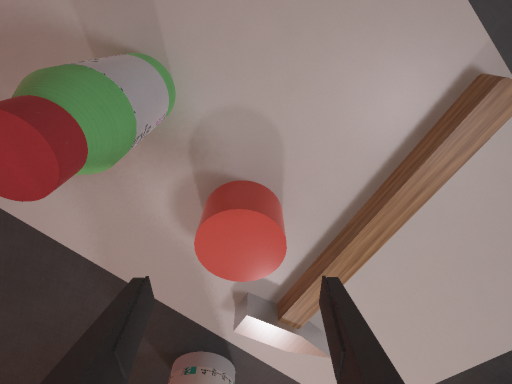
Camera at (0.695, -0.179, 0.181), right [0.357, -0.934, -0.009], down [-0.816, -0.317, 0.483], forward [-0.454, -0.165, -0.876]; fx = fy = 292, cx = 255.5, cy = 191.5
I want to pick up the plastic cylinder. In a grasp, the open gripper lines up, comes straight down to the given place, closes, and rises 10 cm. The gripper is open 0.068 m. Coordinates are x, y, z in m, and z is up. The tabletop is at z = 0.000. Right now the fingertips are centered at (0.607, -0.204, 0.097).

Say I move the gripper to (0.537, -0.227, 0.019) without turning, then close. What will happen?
The fingers miss it, and close on air.

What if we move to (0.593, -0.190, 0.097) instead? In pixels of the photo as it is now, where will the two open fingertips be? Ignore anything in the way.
(112, 301) and (275, 301)

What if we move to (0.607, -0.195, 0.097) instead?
(131, 283) and (301, 283)
